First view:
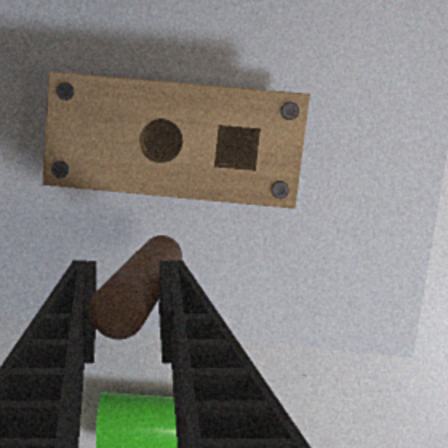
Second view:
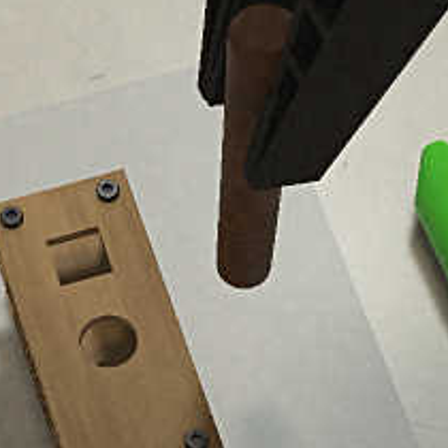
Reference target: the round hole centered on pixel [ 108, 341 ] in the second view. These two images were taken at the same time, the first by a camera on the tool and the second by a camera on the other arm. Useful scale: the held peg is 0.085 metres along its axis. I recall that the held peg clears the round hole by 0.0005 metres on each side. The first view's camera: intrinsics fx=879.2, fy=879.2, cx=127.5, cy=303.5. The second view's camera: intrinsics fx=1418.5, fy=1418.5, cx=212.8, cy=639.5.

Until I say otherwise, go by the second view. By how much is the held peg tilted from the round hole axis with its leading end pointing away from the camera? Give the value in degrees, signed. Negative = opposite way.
5
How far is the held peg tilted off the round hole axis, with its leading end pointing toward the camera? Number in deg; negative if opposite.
-5
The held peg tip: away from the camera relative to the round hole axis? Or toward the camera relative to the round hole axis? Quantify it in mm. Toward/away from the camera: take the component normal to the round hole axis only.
Away, 13.2 mm
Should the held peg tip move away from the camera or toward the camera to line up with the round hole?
Toward
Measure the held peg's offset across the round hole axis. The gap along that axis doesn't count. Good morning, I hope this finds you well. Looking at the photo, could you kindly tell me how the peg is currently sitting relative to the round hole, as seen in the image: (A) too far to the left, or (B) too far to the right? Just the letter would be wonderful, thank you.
B
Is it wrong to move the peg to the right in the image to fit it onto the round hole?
Yes
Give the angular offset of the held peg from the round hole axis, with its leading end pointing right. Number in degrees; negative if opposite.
-1
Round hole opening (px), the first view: (160, 141)
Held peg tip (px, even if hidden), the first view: (162, 254)
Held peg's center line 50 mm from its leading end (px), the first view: (139, 283)
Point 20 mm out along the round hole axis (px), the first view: (158, 143)
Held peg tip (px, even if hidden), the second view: (243, 267)
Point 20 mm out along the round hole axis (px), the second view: (103, 295)
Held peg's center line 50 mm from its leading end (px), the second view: (254, 144)
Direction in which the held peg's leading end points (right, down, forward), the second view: [-0.02, 0.21, 0.98]
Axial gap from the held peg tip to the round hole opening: 8.4 mm
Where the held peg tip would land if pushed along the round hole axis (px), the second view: (242, 286)
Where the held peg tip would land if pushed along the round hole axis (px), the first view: (163, 250)
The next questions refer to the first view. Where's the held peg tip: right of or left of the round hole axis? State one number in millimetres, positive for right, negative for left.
1.1
